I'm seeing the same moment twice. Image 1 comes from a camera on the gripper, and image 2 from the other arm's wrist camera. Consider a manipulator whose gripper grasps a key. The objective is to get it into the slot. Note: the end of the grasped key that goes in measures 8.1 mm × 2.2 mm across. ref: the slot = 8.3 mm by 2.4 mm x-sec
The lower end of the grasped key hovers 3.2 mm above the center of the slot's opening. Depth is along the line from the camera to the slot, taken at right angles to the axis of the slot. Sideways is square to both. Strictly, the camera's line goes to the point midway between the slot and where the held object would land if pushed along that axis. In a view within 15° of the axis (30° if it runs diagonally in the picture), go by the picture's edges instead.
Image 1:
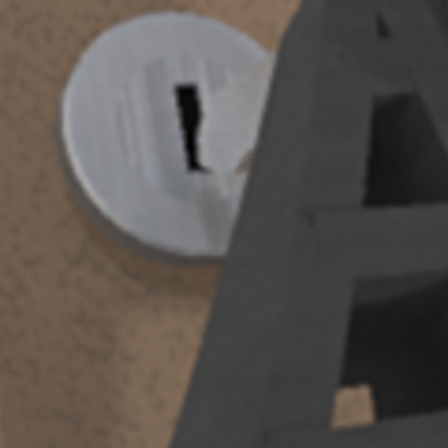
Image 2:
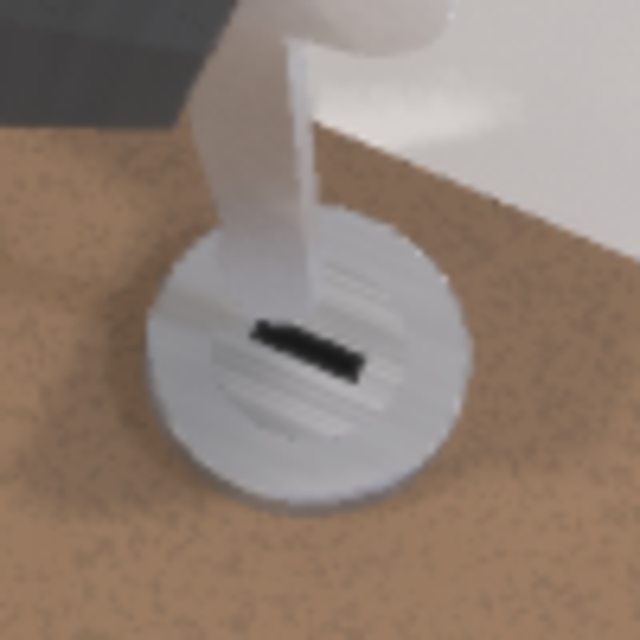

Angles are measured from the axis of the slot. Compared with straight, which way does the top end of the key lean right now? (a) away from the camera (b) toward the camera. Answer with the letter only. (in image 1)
b
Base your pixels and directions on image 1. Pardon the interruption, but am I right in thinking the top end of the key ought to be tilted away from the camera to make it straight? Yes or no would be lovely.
Yes
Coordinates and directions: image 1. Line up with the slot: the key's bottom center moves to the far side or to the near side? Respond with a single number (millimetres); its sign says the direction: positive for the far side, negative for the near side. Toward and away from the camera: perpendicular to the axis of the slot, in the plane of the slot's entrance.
3
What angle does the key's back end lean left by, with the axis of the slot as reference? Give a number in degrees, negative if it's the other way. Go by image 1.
-8
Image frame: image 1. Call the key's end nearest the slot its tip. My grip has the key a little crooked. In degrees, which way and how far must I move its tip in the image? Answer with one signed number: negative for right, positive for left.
-8°
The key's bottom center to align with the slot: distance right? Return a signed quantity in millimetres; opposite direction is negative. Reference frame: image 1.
-3
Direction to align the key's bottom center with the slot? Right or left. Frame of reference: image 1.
Left
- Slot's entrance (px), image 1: (192, 127)
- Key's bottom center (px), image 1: (211, 151)
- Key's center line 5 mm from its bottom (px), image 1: (234, 138)
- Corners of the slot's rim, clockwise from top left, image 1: (172, 84), (197, 83), (212, 171), (187, 172)
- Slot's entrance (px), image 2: (308, 348)
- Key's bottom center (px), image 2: (267, 306)
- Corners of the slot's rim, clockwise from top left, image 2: (262, 310), (368, 357), (355, 385), (248, 338)
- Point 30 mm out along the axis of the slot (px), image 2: (372, 118)
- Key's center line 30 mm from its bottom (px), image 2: (231, 29)
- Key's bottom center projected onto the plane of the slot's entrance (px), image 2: (262, 326)
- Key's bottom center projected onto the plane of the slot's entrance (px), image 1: (198, 166)
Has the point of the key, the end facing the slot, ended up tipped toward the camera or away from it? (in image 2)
Toward the camera
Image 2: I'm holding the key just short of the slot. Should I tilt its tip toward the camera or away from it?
Away from the camera.
